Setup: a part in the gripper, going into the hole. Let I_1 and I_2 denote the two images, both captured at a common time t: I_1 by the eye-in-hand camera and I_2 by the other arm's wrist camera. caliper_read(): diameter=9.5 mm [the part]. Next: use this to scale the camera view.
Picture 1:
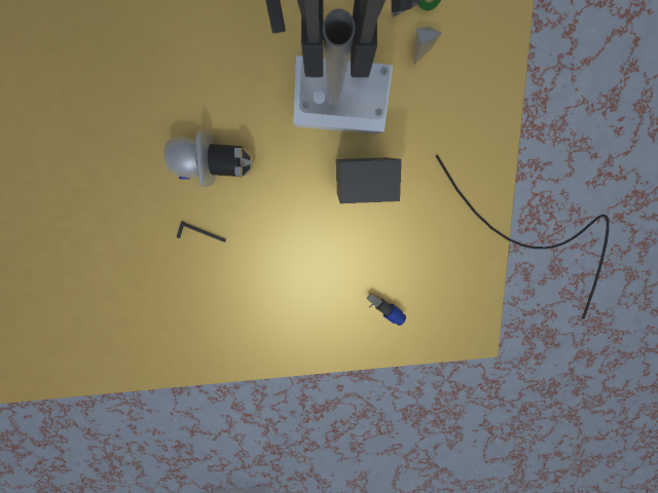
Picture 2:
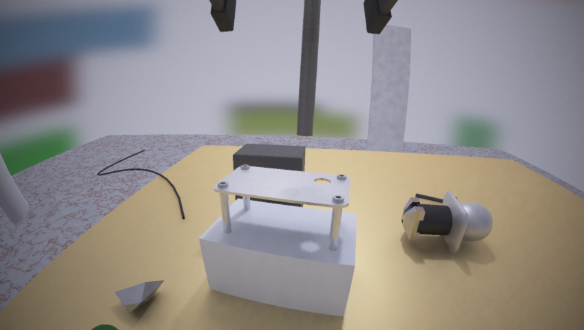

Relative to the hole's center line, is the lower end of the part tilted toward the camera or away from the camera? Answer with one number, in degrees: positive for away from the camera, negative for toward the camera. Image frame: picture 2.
-1

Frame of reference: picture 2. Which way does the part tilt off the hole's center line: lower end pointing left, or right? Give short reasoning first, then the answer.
Lower end at (304, 134)
50 mm back along its center line: (309, 48)
If it were straight, that would be at (307, 48)
The difference has a component of 2.6 px right
At about 1.78 px/mm, that's 2.6 / 1.78 = 1.5 mm
Its upper end leans asin(1.5 / 50) = 2° that way, so its lower end points left
=> Left

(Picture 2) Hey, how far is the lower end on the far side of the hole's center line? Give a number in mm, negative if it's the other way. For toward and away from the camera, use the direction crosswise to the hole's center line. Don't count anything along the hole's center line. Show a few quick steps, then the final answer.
Lower end at (304, 134), hole at (322, 181)
Gap along the axis ≈ 26.3 mm
Pushed straight in, it lands at (302, 176)
Its miss has a component of 3.3 px away from the camera
Scale that way ≈ 0.6 px/mm
Offset = 3.3 / 0.6 = 5.5 mm
=> 5.5

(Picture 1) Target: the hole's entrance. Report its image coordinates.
(319, 97)

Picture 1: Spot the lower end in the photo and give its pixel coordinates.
(334, 98)

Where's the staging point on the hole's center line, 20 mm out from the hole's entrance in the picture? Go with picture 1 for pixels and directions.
(318, 92)

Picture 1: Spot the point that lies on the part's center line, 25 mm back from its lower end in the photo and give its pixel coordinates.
(334, 93)

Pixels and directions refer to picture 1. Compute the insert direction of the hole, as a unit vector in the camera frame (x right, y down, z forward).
[-0.02, -0.31, 0.95]

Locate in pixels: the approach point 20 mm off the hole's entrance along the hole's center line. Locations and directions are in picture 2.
(324, 148)

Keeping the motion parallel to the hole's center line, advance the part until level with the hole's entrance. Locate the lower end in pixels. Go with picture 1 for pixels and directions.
(333, 103)
